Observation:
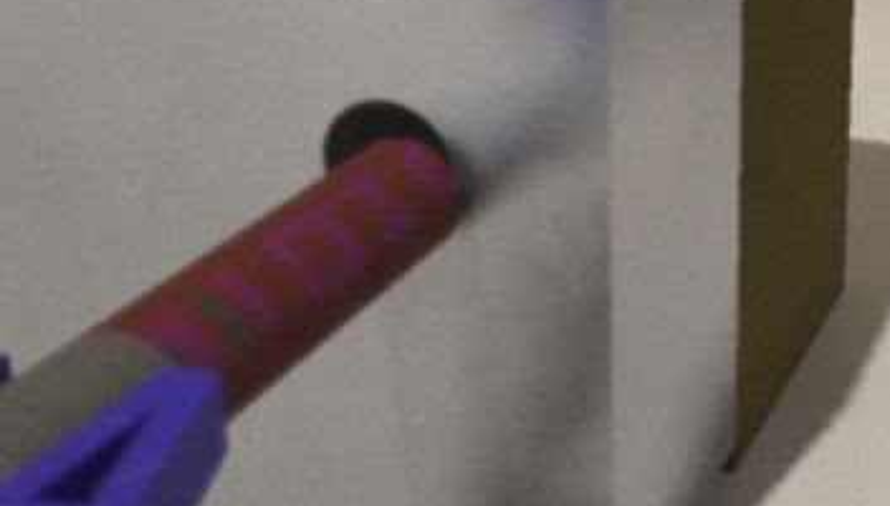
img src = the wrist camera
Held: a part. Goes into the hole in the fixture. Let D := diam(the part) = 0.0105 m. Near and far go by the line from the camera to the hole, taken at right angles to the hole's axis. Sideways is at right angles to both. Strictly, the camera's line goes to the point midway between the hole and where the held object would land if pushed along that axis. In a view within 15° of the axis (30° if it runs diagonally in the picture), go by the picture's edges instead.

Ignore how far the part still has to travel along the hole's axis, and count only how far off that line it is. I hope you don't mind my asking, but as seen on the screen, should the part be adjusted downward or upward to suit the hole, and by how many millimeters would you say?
Upward, 3.0 mm

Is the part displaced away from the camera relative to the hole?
No

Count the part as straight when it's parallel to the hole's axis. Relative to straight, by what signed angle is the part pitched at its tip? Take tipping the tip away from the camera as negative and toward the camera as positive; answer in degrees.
-2°

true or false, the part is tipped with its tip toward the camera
false
